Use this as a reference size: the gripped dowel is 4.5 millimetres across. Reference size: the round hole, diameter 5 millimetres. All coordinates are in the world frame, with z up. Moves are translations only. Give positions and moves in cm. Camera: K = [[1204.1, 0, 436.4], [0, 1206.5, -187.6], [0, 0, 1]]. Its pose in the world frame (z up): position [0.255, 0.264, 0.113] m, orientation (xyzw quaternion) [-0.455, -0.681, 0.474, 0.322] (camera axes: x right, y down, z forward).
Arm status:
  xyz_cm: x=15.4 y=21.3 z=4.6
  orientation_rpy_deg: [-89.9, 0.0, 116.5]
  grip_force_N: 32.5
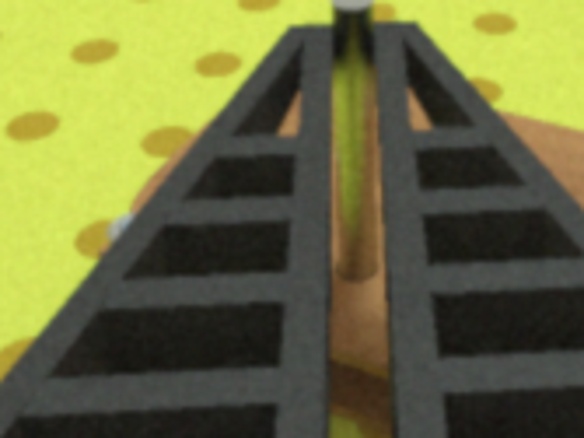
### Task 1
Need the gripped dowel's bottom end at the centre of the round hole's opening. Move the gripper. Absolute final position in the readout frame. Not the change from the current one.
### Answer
x=15.4 y=21.3 z=4.6

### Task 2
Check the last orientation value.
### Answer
[-89.9, 0.0, 116.5]
